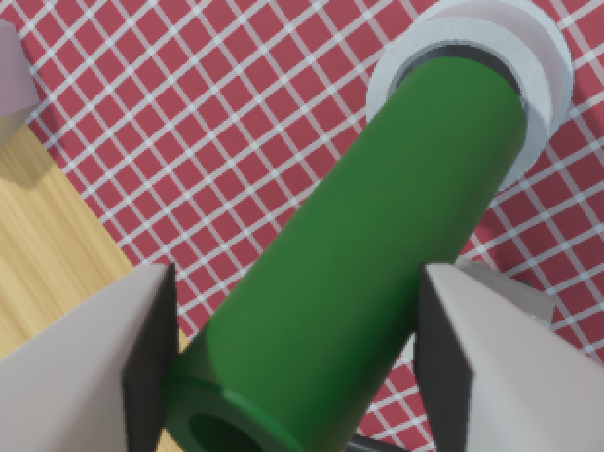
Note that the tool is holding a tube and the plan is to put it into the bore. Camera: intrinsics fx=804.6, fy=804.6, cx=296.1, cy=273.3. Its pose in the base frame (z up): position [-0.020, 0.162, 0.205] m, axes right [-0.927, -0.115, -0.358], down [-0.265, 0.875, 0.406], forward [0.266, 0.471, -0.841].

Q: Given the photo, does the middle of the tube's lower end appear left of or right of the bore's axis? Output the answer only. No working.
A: Right

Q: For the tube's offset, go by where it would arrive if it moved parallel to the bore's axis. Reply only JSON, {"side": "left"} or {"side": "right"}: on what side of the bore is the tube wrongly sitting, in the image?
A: {"side": "right"}

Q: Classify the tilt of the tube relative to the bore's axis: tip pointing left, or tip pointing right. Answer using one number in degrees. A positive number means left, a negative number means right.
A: -10

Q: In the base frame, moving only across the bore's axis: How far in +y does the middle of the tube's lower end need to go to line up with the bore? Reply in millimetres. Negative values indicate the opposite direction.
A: 1

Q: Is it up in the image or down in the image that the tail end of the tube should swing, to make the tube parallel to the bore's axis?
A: Up

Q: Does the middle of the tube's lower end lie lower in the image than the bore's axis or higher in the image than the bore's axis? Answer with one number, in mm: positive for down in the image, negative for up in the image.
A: -1

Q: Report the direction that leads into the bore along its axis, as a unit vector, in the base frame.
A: [0.00, 0.00, -1.00]

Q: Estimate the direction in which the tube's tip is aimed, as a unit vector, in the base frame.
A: [-0.13, -0.35, -0.93]

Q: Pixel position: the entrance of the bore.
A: [454, 113]

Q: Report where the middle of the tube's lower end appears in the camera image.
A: [459, 119]

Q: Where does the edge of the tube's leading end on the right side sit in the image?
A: [526, 132]

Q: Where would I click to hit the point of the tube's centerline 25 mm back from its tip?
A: [406, 195]

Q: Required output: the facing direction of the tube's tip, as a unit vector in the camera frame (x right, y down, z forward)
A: [0.49, -0.65, 0.58]

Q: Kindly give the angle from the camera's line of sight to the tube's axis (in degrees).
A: 39

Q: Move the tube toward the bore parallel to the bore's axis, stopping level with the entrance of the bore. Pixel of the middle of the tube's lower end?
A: [465, 111]

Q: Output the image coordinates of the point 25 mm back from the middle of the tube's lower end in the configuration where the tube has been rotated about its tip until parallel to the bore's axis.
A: [431, 155]
